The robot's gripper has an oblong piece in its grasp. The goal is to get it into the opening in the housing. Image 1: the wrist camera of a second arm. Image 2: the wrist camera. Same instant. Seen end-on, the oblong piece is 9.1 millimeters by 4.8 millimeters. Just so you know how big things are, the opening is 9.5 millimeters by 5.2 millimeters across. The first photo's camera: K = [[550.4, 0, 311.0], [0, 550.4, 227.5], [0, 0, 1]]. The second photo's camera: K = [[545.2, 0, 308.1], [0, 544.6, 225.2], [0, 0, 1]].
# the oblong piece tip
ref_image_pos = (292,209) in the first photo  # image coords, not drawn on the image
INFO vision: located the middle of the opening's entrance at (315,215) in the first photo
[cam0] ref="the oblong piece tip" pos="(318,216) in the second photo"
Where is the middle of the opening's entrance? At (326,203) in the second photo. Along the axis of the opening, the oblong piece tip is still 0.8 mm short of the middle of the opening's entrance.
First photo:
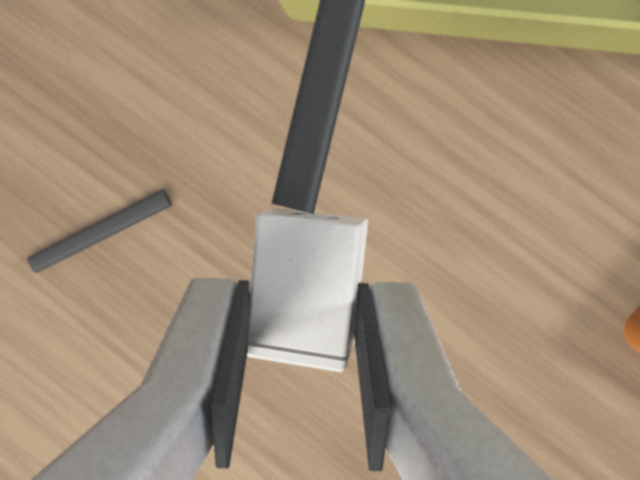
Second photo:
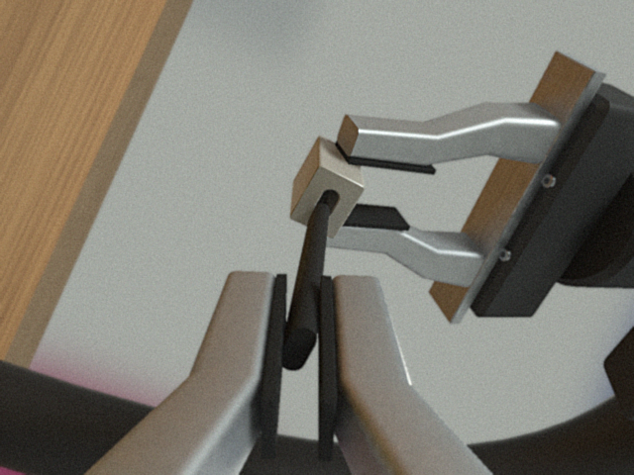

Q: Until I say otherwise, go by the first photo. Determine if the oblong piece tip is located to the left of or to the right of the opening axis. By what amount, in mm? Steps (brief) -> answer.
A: Tip at (292,209), opening at (315,215)
Gap along the axis ≈ 0.8 mm
Pushed straight in, it lands at (292,213)
Its miss has a component of 23.2 px left
Scale that way ≈ 4.91 px/mm
Offset = 23.2 / 4.91 = 4.7 mm
So: Left, 4.7 mm
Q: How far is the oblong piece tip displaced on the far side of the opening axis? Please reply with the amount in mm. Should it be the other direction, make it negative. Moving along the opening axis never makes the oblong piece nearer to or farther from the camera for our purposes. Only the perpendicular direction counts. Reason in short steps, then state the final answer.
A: The first photo: tip at (292,209), opening at (315,215)
The second photo: tip at (318,216), opening at (326,203)
Let g be the gap along the axis, d the offset away from the first photo's camera, and s the offset to the right in the first photo
s ≈ -4.7 mm
In the first photo it looks 0.9 mm out along the axis: 0.99 g + 0.1 d = 0.9
In the second photo it looks -2.7 mm across the axis (right is positive): -0.94 d + 0.34 s = -2.7
Solving: g = 0.8 mm, d = 1.2 mm
So: 1.2
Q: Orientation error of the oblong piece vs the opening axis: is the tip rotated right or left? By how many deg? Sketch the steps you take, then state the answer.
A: Tip at (292,209)
30 mm back along its center line: (326,65)
If it were straight, that would be at (306,58)
The difference has a component of 21.1 px right
At about 4.99 px/mm, that's 21.1 / 4.99 = 4.2 mm
Its back end leans asin(4.2 / 30) = 8° that way, so its tip points left
So: Left, 8°
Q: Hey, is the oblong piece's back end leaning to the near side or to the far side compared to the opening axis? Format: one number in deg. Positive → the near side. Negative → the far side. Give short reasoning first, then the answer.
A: If it were straight, the oblong piece would be seen about 85° from end-on
It's seen about 90° from end-on
Its back end leans 90 - 85 = 5° to the far side, so its tip points to the near side
So: -5
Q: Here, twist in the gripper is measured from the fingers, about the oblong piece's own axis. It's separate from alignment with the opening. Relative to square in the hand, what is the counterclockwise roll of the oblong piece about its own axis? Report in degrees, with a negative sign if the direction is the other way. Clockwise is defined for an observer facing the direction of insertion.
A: -23
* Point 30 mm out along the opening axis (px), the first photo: (329,64)
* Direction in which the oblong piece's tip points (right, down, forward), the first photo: [-0.24, 0.97, 0.03]
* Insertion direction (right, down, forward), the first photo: [-0.10, 0.99, 0.12]
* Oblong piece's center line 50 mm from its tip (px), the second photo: (308,283)
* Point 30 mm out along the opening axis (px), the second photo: (328,253)
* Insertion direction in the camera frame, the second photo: [0.01, -0.46, 0.89]
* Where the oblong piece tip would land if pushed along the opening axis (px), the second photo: (318,215)
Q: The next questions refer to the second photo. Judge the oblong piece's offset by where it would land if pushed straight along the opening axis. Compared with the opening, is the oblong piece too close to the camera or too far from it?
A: Too far
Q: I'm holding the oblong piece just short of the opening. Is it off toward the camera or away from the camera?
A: It's off away from the camera.
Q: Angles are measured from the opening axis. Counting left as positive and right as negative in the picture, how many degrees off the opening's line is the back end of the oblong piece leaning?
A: 3°
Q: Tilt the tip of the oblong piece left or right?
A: Left
